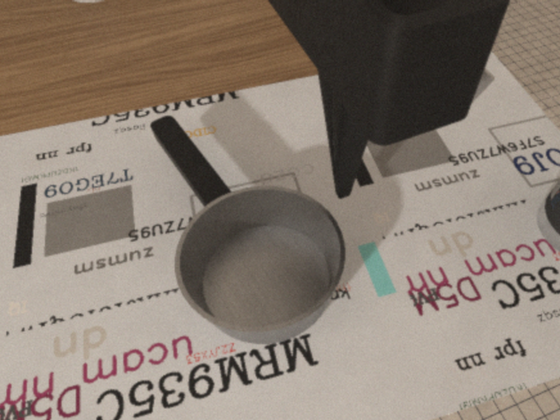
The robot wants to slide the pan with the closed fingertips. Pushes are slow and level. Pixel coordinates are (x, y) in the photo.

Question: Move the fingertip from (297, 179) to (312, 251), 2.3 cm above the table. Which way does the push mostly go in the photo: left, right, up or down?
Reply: down

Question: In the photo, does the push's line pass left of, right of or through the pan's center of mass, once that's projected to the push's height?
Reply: Right of it

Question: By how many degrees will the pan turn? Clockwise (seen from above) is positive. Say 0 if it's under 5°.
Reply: 34
